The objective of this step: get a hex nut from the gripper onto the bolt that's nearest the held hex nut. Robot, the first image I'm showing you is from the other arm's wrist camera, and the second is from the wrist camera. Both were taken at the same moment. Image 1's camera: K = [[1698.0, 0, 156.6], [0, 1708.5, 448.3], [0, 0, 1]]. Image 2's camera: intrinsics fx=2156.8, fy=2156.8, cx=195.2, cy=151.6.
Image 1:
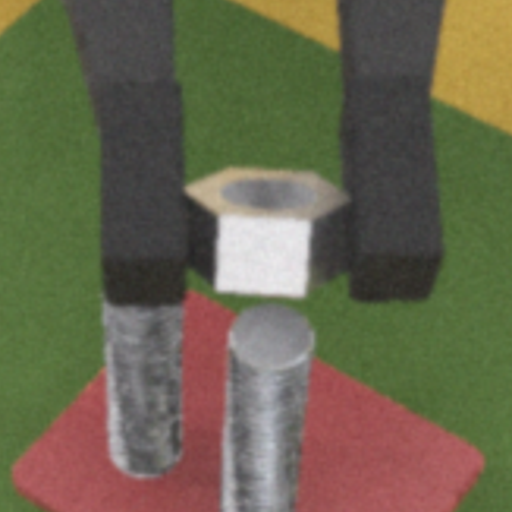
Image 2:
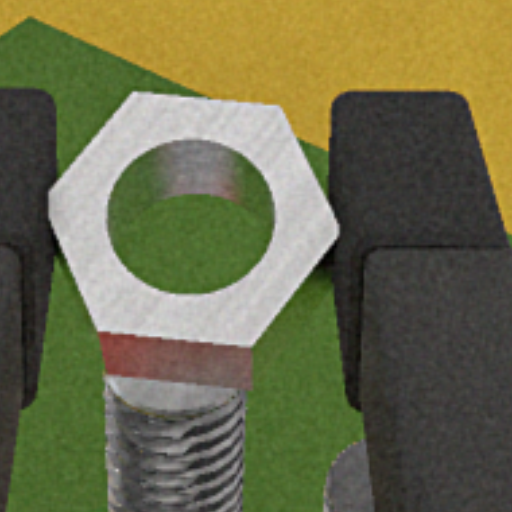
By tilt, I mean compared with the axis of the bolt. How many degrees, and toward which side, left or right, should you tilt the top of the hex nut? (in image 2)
2 degrees, right
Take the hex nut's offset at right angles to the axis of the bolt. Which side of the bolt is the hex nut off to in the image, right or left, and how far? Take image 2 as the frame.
Right, 1.3 mm
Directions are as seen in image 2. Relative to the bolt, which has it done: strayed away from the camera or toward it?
toward
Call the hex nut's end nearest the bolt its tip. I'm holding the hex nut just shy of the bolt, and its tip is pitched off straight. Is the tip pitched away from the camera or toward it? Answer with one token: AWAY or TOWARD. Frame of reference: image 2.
AWAY
